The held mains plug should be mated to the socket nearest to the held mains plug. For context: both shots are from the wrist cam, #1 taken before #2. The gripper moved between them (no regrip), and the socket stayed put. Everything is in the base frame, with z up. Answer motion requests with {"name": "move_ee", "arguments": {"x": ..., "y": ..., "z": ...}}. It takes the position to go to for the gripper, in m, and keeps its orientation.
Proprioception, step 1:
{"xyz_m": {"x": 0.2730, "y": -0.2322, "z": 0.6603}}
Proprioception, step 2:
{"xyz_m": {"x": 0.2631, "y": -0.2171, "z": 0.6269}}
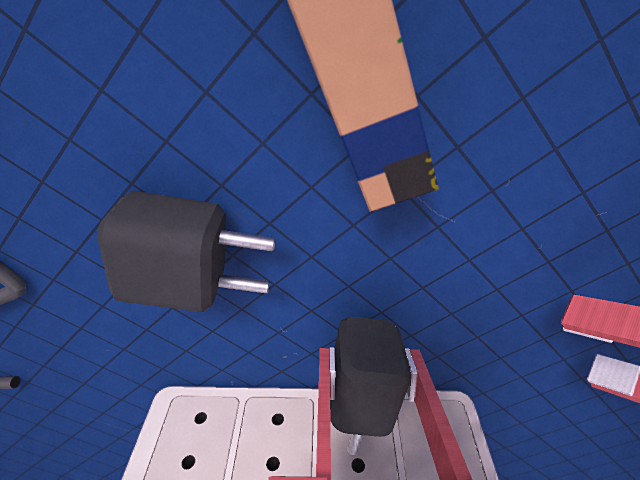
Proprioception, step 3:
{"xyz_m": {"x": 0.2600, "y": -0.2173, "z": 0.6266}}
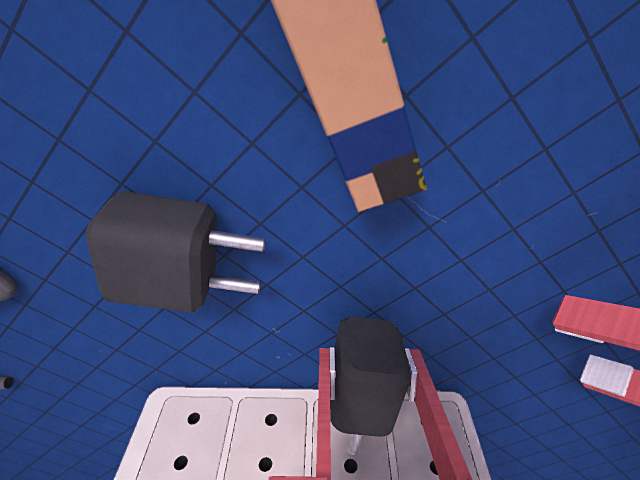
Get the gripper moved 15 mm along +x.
{"name": "move_ee", "arguments": {"x": 0.2750, "y": -0.2173, "z": 0.6266}}
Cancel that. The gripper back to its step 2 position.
{"name": "move_ee", "arguments": {"x": 0.2631, "y": -0.2171, "z": 0.6269}}
